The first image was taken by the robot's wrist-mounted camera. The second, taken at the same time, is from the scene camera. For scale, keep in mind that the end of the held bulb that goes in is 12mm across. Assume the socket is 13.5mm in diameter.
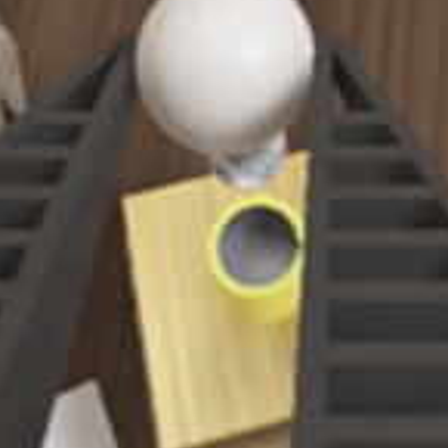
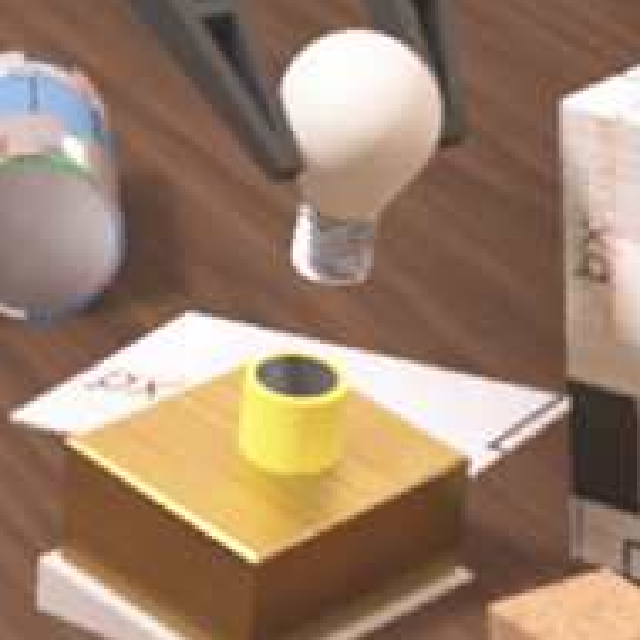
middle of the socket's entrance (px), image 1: (257, 245)
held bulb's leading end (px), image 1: (247, 154)
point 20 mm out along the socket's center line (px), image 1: (249, 196)
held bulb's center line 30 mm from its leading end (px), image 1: (222, 46)
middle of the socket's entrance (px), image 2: (297, 376)
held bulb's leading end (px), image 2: (329, 265)
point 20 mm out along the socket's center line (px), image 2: (308, 265)
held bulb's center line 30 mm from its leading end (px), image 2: (363, 94)
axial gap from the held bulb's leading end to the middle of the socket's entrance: 23 mm
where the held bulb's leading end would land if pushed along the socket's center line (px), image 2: (317, 392)
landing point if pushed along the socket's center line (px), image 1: (257, 212)
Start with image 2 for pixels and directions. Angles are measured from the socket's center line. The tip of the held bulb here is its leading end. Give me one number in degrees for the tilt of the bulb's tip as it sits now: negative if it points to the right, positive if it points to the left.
+4°
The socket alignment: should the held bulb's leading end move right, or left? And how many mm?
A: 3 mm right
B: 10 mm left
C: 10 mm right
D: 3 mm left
D
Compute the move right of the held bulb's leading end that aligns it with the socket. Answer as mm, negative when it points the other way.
-3
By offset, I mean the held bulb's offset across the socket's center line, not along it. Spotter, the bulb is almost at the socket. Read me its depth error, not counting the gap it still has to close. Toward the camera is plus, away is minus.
+4 mm
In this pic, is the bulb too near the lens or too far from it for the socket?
Too near
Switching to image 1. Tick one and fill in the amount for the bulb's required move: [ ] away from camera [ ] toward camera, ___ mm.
Toward camera, 5 mm
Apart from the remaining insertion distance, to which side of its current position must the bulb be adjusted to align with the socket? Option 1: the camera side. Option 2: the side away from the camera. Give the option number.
1
